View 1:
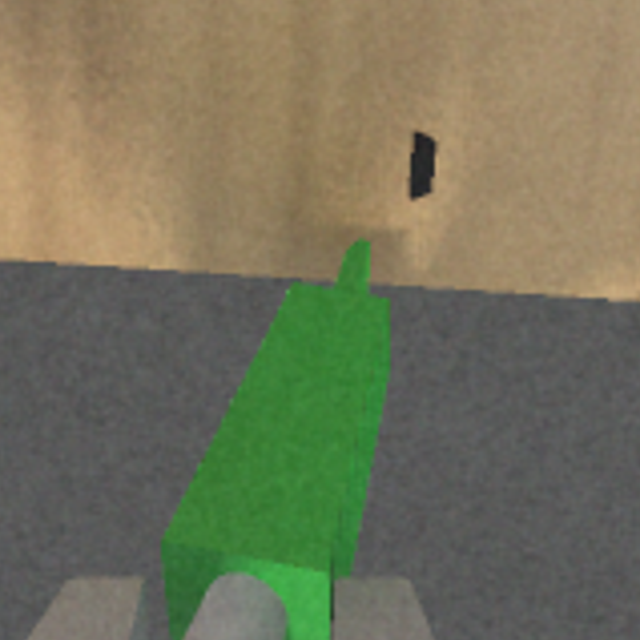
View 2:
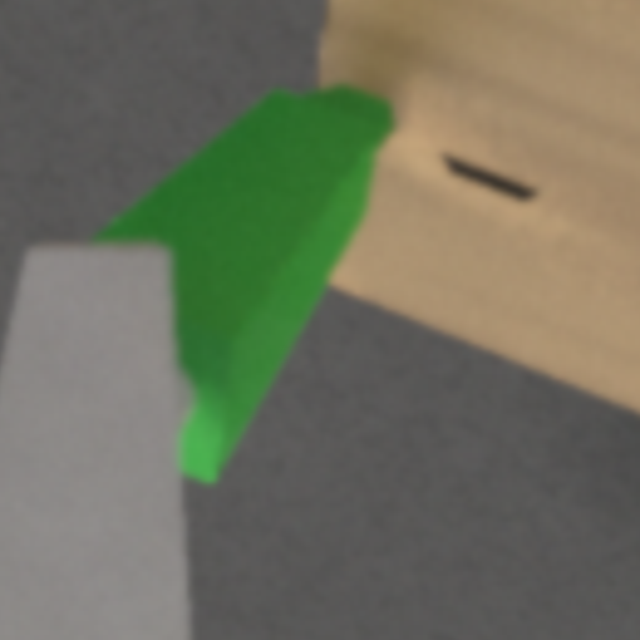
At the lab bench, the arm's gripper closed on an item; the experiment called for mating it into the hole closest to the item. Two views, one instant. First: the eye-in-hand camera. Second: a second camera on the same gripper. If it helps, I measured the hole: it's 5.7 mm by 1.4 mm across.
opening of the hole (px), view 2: (489,180)
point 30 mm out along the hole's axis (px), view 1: (407,584)
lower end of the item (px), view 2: (367,96)
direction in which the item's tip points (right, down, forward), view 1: [0.24, -0.64, 0.73]
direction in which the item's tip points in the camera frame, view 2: [0.41, -0.50, 0.76]
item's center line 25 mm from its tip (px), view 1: (253,591)
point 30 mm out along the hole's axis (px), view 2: (250,611)
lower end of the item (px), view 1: (365,254)
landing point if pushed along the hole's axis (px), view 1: (365,251)
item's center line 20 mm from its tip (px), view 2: (195,303)
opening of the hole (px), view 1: (422,166)

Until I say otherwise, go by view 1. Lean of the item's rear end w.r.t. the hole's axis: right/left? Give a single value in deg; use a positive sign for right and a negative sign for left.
-11

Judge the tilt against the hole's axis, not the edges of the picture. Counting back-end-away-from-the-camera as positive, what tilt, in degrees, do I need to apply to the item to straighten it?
-2 degrees
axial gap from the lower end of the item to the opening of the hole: 0 mm

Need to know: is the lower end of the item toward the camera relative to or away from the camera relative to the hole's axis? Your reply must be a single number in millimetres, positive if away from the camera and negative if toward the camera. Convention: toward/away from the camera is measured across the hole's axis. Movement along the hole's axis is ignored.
+7

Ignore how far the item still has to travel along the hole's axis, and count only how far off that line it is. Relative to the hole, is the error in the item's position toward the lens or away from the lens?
Away from the lens
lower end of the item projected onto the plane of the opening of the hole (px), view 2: (369,93)
